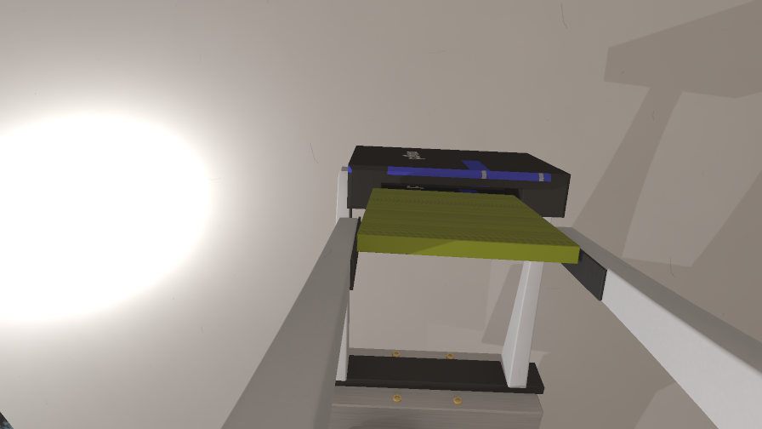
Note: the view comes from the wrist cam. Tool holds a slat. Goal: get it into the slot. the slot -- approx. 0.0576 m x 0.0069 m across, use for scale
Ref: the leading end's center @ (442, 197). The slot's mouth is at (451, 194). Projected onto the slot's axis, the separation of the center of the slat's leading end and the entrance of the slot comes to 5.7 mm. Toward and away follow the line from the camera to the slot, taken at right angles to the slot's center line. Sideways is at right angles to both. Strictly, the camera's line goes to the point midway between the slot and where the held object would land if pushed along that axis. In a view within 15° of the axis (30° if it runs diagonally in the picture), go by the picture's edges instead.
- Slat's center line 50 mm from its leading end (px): (457, 228)
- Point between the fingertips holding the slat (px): (454, 232)
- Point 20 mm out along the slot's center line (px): (459, 206)
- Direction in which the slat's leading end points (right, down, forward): [0.04, -0.22, 0.97]
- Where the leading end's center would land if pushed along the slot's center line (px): (440, 193)

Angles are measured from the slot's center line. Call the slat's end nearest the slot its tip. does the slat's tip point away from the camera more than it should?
yes

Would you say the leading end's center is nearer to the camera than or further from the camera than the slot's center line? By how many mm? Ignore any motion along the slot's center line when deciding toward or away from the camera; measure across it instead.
Nearer, 2.4 mm

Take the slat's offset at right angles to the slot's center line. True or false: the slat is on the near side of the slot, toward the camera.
True

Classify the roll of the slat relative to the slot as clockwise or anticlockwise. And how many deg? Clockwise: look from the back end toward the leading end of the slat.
0 degrees
